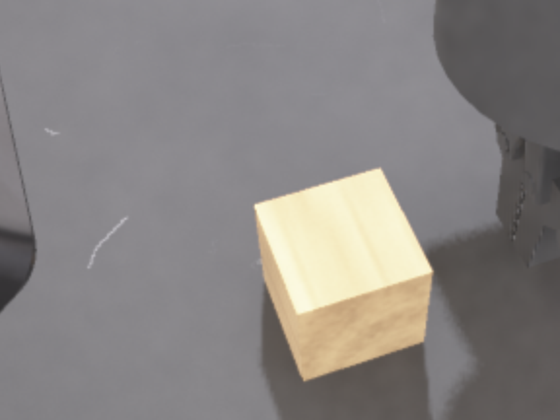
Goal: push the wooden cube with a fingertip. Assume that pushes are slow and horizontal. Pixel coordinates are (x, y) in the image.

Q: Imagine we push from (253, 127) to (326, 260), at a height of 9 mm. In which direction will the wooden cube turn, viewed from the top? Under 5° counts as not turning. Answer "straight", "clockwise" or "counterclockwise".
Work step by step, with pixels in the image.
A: In the image, it goes mostly down.
The center of mass is at (341, 275). Projected to the push's height, it's at (341, 287).
The push's line passes through the center of mass.
Pushing down, through the center of mass, slides it with almost no turn.
Answer: straight
